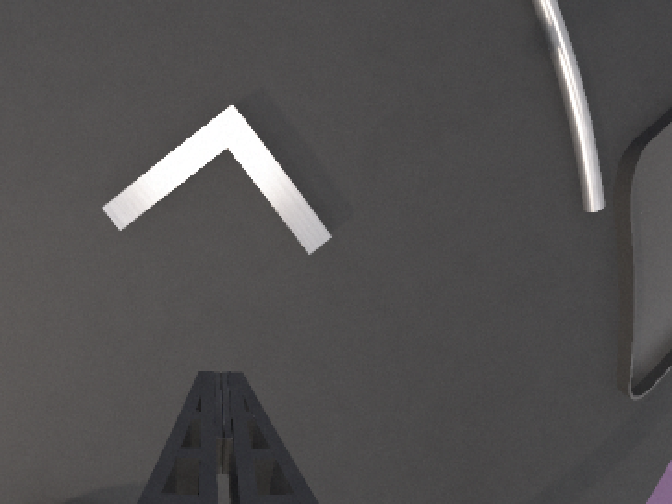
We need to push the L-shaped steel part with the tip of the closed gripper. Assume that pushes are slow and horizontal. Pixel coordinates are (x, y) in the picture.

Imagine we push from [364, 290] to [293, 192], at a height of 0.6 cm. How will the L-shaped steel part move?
It slides, and turns counterclockwise by about 15° (seen from above).
